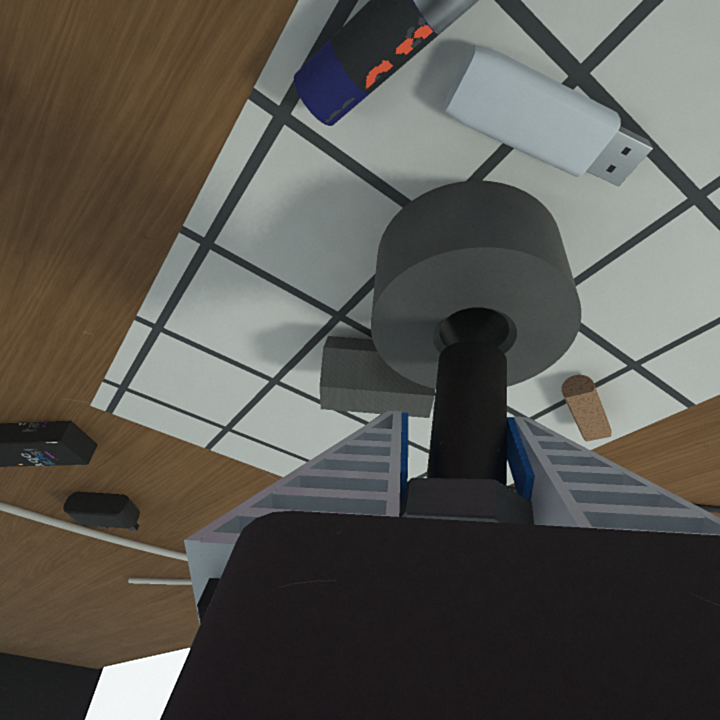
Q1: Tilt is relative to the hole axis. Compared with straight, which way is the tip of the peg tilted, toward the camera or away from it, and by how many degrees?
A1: Toward the camera, 3°

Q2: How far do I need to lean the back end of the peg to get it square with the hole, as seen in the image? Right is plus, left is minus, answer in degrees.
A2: 6°

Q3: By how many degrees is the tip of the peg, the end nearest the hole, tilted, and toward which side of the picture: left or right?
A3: 6° to the right

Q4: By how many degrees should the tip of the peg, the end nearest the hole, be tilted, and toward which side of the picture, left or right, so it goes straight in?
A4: 6° to the left

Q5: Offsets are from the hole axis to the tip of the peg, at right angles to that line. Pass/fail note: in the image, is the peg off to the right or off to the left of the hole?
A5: Off to the left

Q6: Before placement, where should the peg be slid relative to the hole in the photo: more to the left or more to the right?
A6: It should be slid more to the right.

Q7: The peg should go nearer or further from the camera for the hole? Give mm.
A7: Nearer, 2.6 mm.

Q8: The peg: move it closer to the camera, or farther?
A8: Closer
